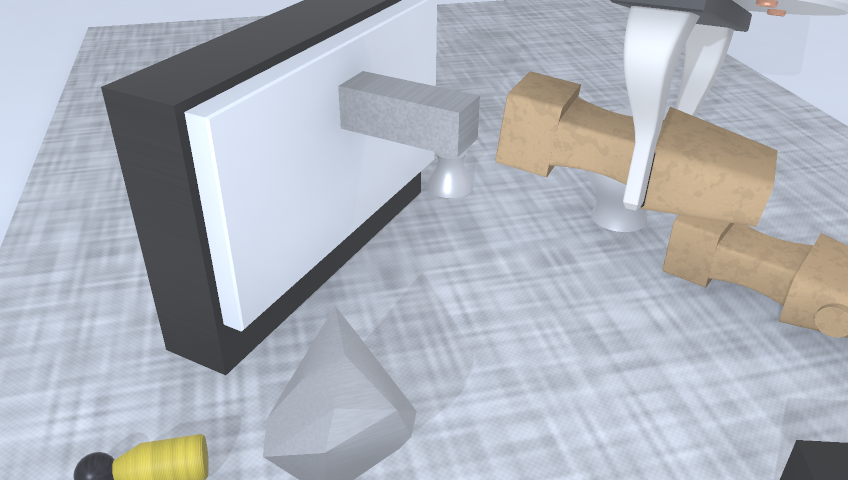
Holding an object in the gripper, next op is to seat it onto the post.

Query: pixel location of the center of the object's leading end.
(512, 116)
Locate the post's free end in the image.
(468, 126)
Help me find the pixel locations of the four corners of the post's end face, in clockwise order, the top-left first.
(459, 112), (479, 95), (477, 138), (457, 157)
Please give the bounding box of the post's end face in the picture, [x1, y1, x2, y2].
[457, 95, 479, 157]
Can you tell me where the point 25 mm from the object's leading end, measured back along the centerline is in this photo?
(590, 137)
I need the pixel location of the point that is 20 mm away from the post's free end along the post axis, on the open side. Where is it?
(530, 140)
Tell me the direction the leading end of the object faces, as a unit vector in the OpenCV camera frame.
[-0.91, -0.31, 0.28]
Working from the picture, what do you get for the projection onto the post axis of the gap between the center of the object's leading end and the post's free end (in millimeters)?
9
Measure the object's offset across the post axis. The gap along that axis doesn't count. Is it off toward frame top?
Yes
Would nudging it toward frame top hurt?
Yes
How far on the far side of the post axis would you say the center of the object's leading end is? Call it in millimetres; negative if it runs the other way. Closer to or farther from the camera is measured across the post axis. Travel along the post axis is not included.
13
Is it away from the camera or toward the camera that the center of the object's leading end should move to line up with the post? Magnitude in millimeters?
13 mm toward
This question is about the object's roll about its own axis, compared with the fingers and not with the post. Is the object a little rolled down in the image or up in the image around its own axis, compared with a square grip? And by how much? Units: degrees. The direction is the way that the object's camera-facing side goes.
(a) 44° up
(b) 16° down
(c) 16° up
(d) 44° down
b
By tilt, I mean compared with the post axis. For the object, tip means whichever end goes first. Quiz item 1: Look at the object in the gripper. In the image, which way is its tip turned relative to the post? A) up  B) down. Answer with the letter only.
A
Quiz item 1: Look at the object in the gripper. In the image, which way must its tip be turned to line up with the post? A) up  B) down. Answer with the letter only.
B
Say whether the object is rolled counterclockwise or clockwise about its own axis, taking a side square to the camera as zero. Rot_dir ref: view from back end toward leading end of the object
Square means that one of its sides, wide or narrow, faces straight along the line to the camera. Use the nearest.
Counterclockwise
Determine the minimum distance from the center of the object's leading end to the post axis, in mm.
14
